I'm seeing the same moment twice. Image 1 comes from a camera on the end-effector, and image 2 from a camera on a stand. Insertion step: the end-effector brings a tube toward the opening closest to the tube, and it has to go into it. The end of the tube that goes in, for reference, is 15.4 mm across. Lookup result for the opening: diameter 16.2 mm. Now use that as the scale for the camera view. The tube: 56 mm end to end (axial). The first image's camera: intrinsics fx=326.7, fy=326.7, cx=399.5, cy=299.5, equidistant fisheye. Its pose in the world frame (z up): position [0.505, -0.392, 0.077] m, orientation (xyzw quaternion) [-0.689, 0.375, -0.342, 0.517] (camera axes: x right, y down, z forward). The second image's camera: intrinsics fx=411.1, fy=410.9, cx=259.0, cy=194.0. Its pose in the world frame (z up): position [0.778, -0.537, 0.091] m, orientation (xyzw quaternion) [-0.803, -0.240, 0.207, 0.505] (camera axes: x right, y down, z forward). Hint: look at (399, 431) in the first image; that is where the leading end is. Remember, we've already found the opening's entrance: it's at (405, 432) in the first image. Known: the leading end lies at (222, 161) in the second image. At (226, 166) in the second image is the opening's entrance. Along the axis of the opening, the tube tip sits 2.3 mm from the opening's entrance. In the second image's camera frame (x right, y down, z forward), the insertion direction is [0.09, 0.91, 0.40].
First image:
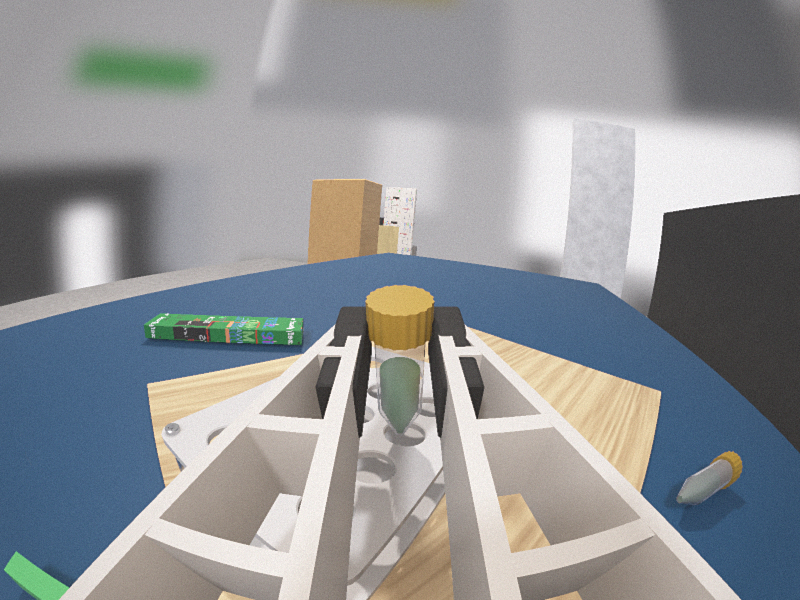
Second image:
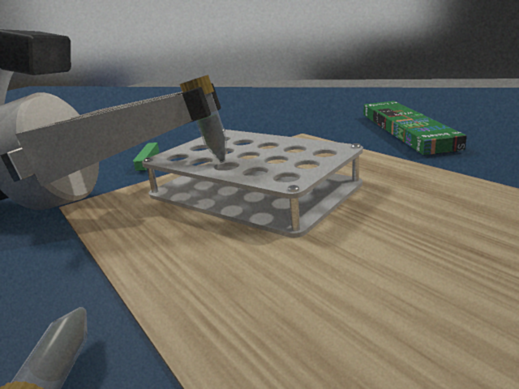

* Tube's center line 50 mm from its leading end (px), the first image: (399, 317)
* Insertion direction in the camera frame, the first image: [-0.08, 0.97, 0.23]
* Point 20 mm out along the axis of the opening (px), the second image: (222, 137)
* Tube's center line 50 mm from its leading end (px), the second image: (197, 88)
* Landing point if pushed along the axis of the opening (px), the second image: (223, 165)
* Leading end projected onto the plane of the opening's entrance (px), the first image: (399, 436)
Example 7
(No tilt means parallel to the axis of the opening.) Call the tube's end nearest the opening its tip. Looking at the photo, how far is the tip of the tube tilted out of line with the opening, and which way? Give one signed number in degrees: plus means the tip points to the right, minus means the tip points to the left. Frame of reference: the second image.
12°
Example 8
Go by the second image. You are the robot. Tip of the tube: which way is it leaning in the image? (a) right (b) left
a
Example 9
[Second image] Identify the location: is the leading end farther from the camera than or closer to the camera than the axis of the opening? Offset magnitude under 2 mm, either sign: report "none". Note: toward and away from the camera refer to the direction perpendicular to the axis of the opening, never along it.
Farther
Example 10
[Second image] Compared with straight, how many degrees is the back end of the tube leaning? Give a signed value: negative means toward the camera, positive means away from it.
+8°
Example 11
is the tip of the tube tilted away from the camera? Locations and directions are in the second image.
no
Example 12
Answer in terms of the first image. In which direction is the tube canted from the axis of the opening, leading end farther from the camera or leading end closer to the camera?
Farther
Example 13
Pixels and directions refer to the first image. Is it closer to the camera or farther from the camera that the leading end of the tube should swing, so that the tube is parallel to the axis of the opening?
Closer
